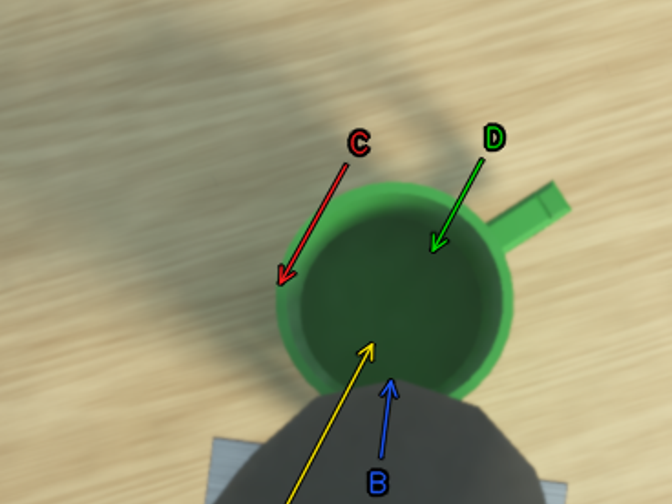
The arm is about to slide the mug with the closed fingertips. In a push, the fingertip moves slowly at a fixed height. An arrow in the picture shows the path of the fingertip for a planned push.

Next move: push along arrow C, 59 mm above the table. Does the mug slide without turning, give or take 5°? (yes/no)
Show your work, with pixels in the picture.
The push goes from (346, 165) to (280, 282).
In the picture, it goes mostly down.
The center of mass is at (407, 296).
The push's line passes left of the center of mass.
Pushing down, left of the center of mass, turns it counterclockwise.
Answer: no
